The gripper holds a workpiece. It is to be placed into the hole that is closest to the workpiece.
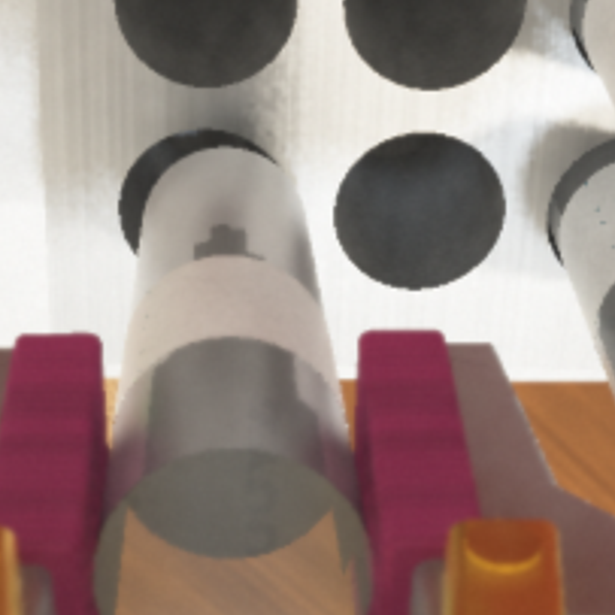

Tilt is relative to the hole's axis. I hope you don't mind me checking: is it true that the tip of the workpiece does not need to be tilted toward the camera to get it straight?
No
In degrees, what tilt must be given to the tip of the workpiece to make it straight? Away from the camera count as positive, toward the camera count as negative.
-10°
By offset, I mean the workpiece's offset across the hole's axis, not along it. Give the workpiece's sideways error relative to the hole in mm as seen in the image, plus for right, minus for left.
+2.3 mm
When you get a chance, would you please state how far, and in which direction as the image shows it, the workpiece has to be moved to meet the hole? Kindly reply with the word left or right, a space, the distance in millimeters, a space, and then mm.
left 2.3 mm
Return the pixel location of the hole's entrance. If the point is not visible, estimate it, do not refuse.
(205, 210)
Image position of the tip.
(224, 226)
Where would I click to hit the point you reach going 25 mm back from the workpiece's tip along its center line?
(226, 287)
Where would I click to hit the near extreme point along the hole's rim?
(204, 129)
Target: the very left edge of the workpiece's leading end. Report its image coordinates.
(151, 226)
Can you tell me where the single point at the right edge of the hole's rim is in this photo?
(291, 211)
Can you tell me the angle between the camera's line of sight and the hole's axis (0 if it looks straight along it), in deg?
24
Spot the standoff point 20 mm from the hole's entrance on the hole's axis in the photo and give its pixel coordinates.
(204, 286)
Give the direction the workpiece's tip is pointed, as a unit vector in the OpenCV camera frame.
[-0.02, -0.36, 0.93]
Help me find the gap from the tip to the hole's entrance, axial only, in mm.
4.4
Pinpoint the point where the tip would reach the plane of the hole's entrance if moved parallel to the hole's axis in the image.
(224, 211)
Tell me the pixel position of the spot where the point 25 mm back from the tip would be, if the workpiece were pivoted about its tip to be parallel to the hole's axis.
(225, 326)
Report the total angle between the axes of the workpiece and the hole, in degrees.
10
